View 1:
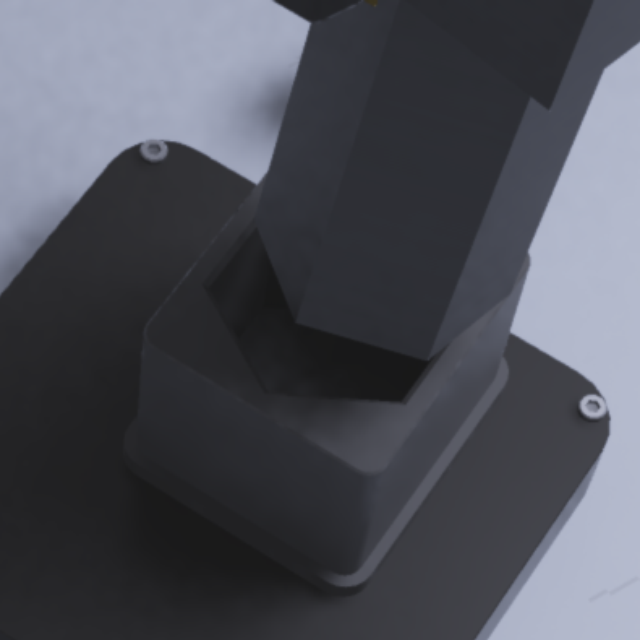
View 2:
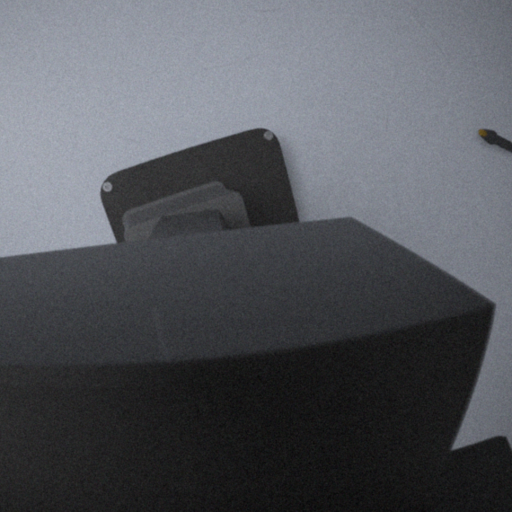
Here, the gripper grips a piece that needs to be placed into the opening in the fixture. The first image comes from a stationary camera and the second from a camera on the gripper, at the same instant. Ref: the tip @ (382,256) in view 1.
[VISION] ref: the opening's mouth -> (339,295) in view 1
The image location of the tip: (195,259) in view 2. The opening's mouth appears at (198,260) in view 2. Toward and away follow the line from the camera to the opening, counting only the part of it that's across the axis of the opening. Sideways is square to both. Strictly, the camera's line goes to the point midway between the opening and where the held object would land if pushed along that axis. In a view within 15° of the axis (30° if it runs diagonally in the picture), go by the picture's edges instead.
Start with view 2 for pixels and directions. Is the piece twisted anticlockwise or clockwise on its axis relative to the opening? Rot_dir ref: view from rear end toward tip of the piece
Clockwise
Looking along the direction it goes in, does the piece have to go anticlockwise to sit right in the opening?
Yes
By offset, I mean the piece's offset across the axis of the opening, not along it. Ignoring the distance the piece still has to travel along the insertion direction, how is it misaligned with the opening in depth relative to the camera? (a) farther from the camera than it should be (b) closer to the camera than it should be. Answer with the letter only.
b
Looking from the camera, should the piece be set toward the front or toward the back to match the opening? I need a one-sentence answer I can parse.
It should be set toward the back.
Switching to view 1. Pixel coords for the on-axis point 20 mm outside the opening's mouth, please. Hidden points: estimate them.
(352,226)
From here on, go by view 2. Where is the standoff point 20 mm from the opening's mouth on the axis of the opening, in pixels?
(207,275)
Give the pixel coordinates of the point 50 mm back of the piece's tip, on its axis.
(190,326)
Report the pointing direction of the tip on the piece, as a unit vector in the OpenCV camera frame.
[0.01, -0.27, 0.96]
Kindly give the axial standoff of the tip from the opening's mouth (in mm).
13.6 mm
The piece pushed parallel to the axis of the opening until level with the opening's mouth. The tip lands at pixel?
(190,250)
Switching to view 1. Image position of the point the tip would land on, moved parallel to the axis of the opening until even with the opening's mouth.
(372,302)
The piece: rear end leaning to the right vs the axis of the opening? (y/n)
Yes
